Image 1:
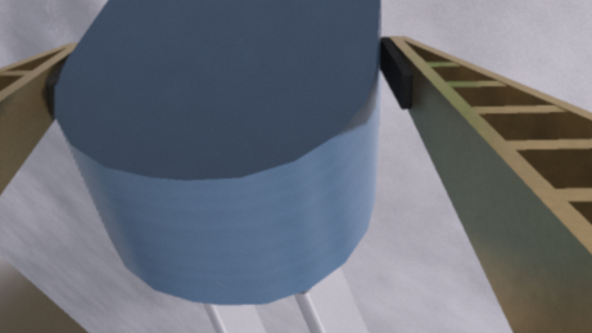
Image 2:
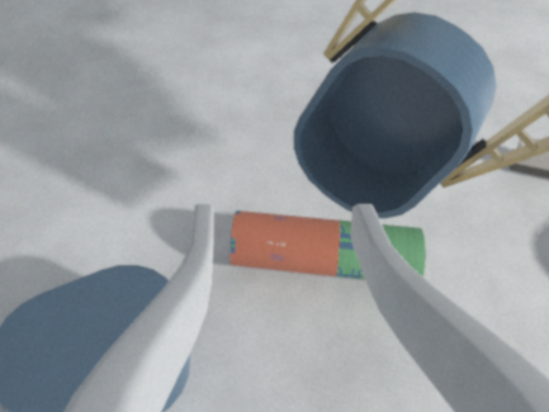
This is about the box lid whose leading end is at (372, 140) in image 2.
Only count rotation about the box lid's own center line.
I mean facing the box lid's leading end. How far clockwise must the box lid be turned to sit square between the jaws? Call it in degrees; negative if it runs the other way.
11
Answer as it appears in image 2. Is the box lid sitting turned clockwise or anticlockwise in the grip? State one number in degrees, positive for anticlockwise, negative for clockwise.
11
